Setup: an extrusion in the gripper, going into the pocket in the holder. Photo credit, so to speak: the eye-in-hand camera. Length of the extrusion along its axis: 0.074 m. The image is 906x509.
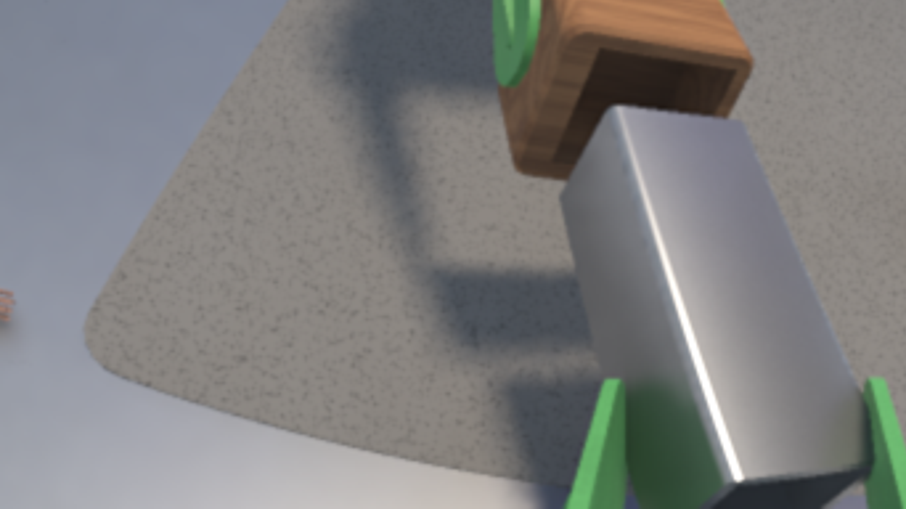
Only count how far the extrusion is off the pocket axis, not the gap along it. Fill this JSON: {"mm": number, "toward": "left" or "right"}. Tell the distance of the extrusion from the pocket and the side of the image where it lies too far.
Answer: {"mm": 2.1, "toward": "left"}
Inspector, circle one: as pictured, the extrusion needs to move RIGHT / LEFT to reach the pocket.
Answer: Right
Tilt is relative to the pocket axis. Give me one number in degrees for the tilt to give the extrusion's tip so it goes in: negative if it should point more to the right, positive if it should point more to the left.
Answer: +3.0°
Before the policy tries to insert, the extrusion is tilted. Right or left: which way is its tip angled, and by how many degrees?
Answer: Right, 3.0 degrees
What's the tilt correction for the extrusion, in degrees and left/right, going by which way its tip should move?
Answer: 3.0° left
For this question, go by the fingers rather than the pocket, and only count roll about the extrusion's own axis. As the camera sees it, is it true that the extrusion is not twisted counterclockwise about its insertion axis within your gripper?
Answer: Yes
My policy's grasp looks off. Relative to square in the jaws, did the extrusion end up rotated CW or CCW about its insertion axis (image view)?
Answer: CW
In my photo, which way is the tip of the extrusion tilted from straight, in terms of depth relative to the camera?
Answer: Toward the camera
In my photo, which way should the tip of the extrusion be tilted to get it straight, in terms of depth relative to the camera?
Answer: Away from the camera
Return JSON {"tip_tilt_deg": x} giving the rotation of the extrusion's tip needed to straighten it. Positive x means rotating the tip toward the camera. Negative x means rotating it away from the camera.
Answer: {"tip_tilt_deg": -6.5}
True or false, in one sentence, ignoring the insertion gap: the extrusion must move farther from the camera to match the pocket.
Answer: False, it must not move farther from the camera.
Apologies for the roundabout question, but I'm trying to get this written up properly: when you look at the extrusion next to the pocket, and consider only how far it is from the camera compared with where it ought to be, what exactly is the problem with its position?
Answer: It's too far from the camera
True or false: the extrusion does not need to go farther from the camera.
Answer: True
